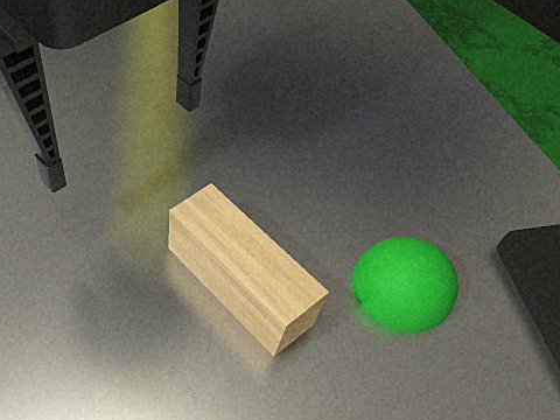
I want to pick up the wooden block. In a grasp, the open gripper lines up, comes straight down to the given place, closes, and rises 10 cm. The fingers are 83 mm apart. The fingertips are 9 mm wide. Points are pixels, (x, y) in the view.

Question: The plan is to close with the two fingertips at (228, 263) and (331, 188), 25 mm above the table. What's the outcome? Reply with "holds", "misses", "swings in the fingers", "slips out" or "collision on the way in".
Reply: collision on the way in
